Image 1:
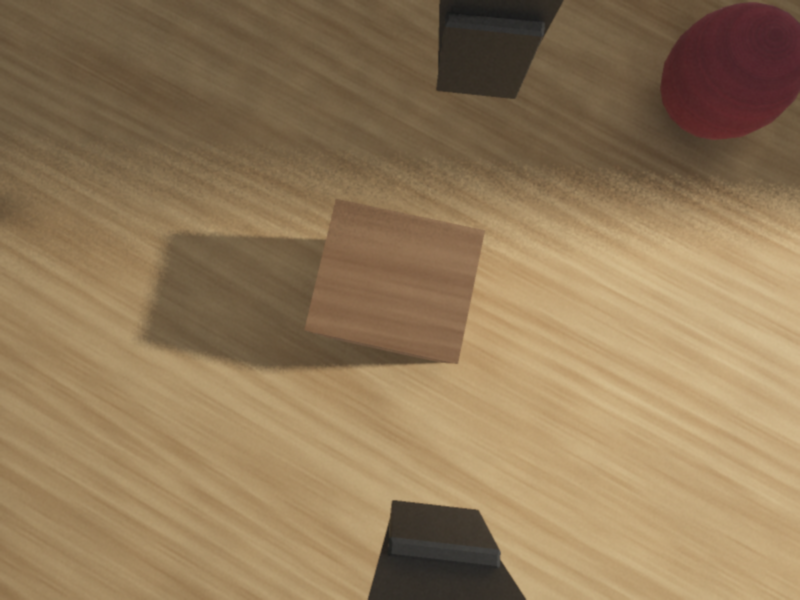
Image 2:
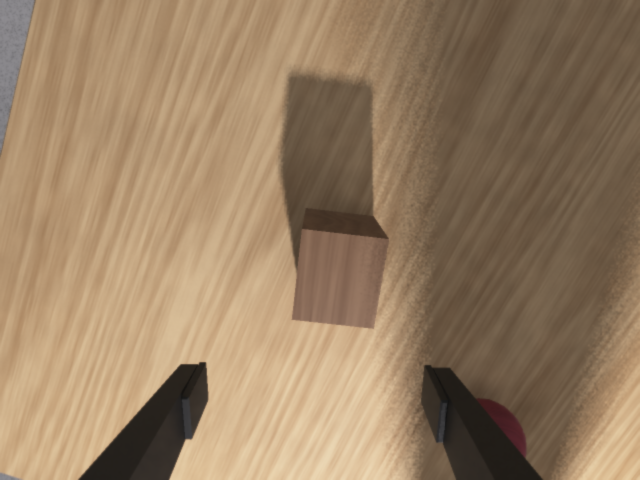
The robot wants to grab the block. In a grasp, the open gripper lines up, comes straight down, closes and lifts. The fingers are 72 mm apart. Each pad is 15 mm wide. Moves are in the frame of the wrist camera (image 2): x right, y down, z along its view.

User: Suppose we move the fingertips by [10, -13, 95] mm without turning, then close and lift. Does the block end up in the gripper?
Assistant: Yes.

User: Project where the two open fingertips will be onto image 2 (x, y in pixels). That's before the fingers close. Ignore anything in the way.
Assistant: [272, 299] and [397, 300]

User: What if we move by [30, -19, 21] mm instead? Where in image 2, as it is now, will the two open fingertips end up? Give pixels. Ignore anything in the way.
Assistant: [301, 311] and [486, 314]

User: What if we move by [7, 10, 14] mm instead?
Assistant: [236, 395] and [430, 397]

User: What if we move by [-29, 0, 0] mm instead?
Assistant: [121, 380] and [336, 383]
